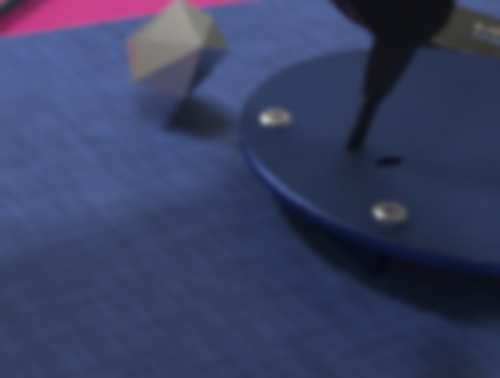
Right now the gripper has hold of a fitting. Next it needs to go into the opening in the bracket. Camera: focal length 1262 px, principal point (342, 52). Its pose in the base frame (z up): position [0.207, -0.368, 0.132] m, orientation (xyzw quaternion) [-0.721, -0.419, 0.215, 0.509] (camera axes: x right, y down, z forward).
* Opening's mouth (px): (388, 160)
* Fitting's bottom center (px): (353, 146)
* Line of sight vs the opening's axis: 62°
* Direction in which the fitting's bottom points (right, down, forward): [-0.35, 0.87, 0.35]
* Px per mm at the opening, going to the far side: 2.3
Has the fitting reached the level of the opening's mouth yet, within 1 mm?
Yes
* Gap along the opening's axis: 0.7 mm
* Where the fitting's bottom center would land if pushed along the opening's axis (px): (353, 149)
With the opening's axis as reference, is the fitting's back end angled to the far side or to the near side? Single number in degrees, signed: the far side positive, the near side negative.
3
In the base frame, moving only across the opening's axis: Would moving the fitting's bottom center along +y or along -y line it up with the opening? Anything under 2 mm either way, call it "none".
+y
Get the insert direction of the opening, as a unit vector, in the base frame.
[0.00, 0.00, -1.00]
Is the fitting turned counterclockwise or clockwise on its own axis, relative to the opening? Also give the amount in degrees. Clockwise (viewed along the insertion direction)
Hard to tell from this view: probably between 11° clockwise and 41° counterclockwise. I'd look again from closer, or from another side.
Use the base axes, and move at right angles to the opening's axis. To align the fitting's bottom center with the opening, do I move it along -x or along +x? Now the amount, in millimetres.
+x, 7.1 mm
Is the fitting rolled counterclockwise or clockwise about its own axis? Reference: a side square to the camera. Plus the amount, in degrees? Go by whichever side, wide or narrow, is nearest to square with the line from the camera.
Unclear from this view: probably between 63° clockwise and 10° clockwise. I'd look again from closer, or from another side.
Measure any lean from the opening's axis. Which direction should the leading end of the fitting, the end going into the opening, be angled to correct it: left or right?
right
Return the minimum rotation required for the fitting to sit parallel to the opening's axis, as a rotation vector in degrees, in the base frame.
[12, -7, 0]
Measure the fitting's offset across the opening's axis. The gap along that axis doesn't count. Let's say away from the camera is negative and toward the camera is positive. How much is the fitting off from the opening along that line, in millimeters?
-2.9 mm
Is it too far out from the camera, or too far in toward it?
Too far out from the camera, 2.9 mm.
